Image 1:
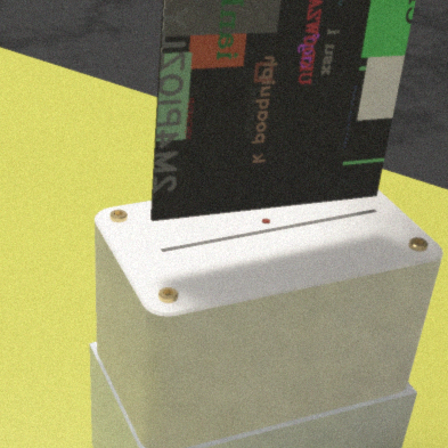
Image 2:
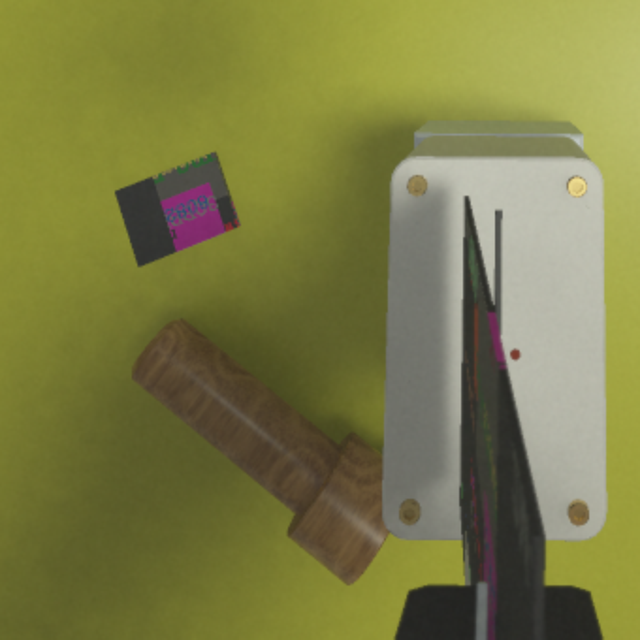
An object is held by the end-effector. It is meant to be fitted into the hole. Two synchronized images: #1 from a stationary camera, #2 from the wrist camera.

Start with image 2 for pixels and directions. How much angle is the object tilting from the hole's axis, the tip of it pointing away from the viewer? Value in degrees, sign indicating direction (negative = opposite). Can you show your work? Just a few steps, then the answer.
Tip at [464, 346]
50 mm back along its center line: [487, 554]
If it were straight, that would be at [440, 523]
The difference has a component of 30.0 px away from the viewer
At about 9.72 px/mm, that's 30.0 / 9.72 = 3.1 mm
Its back end leans asin(3.1 / 50) = 4° that way, so its tip points toward the viewer
Answer: -4

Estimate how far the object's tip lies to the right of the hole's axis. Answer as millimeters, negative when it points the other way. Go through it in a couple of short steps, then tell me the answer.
Tip at [464, 346], hole at [497, 354]
Gap along the axis ≈ 10.3 mm
Pushed straight in, it lands at [467, 325]
Its miss has a component of 32.3 px to the left
Scale that way ≈ 5.1 px/mm
Offset = 32.3 / 5.1 = 6.3 mm
Answer: -6.3

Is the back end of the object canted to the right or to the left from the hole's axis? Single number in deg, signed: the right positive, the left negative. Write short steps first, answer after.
Tip at [464, 346]
50 mm back along its center line: [487, 554]
If it were straight, that would be at [440, 523]
The difference has a component of 49.6 px to the right
At about 8.85 px/mm, that's 49.6 / 8.85 = 5.6 mm
Its back end leans asin(5.6 / 50) = 6° that way, so its tip points to the left
Answer: 6

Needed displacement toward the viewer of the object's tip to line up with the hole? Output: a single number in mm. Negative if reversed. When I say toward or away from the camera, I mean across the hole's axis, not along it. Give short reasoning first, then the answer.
Image 2: tip at [464, 346], hole at [497, 354]
Image 1: tip at [268, 208], hole at [272, 229]
Let g be the gap along the axis, d the offset away from image 2's camera, and s the offset to the right in image 2
s ≈ -6.3 mm
In image 2 it looks -1.1 mm out along the axis: 0.36 g + 0.93 d + 0.05 s = -1.1
In image 1 it looks 4.5 mm out along the axis: 0.85 g + 0.24 d + 0.48 s = 4.5
Solving: g = 10.2 mm, d = -4.8 mm
Answer: -4.8
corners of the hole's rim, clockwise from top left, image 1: [163, 248], [371, 209], [374, 212], [166, 251]
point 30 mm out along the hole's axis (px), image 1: [288, 108]
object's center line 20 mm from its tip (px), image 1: [280, 118]
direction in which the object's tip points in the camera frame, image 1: [-0.05, 0.86, 0.51]
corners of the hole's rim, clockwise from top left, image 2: [495, 214], [502, 214], [499, 500], [492, 500]
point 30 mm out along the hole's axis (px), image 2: [495, 433]
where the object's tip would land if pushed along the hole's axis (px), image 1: [263, 247]
